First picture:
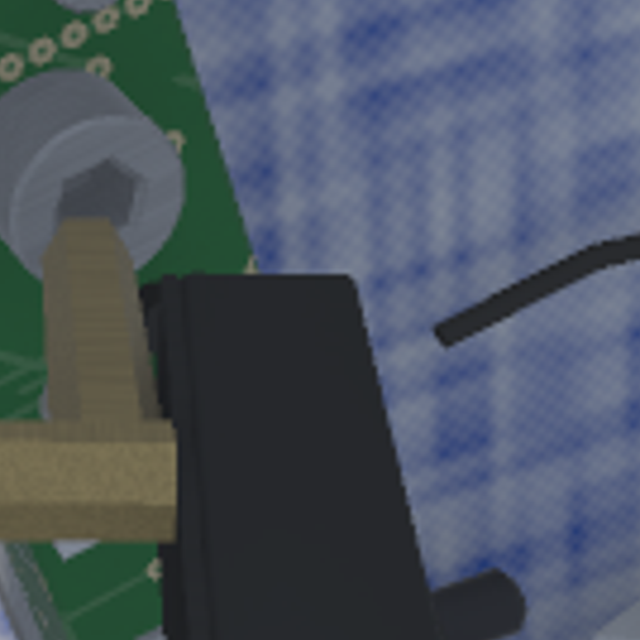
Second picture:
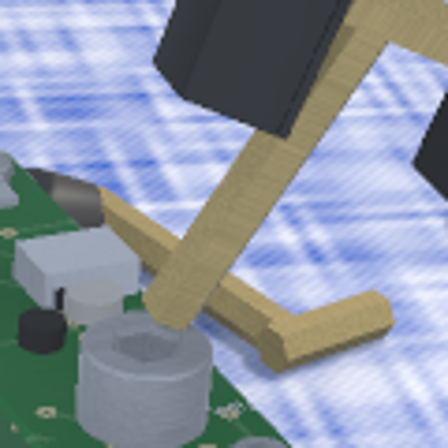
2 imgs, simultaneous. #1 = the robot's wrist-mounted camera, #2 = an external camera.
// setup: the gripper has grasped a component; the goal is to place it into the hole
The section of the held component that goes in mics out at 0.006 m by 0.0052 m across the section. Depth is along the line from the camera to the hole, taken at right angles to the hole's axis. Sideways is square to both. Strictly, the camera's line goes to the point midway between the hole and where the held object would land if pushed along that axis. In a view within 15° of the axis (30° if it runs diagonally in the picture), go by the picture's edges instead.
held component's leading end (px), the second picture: (166, 311)
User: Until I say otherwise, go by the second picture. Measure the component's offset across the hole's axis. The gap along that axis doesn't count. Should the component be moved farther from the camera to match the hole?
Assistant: No
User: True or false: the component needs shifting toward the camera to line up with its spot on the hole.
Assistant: True
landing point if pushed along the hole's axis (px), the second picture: (164, 332)
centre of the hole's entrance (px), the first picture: (100, 206)
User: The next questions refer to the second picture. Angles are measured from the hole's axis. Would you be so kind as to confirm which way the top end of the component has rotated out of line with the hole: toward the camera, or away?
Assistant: Toward
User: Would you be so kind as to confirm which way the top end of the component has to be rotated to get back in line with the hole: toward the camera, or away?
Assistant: Away
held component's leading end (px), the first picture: (86, 255)
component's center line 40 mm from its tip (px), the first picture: (112, 480)
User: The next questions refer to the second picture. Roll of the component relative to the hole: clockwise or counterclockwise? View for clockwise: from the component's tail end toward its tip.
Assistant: clockwise
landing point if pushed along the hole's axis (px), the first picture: (72, 239)
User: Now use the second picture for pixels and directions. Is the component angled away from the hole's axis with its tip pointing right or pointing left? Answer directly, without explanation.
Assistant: left
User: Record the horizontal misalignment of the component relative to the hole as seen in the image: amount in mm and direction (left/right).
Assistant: 1.6 mm right
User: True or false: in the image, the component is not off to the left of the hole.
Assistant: True
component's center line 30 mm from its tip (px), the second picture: (321, 87)
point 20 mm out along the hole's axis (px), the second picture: (162, 156)
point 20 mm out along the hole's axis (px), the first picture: (237, 356)
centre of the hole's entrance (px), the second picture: (147, 343)
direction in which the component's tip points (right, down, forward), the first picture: [0.02, -0.23, 0.97]
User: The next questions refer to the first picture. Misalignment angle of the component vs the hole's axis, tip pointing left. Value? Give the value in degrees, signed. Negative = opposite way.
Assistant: -9
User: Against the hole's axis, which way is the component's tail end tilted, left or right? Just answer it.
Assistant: left
